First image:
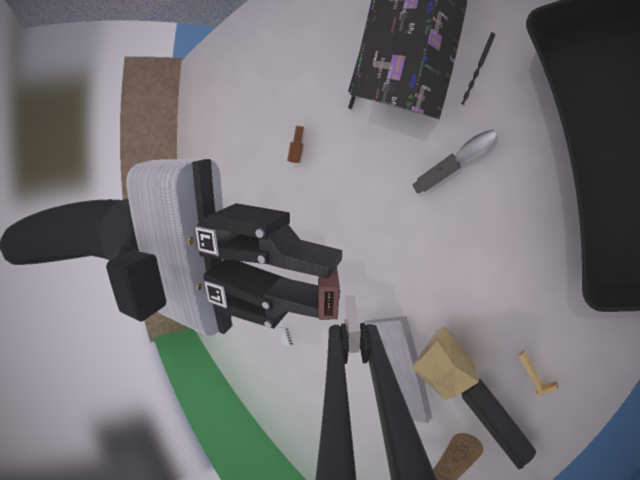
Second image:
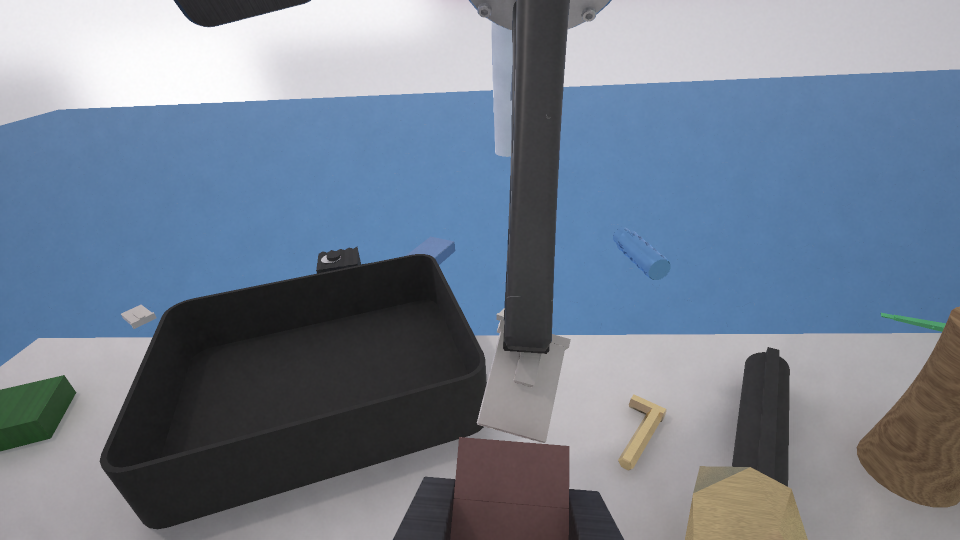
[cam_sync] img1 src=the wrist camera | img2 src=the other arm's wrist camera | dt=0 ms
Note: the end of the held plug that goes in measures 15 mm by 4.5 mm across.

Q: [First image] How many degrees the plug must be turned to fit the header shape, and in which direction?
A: 5° clockwise
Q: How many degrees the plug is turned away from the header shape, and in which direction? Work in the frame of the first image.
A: 5° counterclockwise
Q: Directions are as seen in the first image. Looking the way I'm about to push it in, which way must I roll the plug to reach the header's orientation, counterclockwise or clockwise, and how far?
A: Clockwise, 5°.
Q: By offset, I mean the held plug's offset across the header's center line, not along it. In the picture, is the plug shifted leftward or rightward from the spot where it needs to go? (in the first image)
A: It's shifted rightward.
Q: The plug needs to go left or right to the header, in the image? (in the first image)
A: Left
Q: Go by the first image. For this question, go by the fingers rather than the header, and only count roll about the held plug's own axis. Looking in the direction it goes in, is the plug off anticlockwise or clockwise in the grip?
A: anticlockwise
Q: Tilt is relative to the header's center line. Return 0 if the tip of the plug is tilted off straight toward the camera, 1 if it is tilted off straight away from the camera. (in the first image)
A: 0
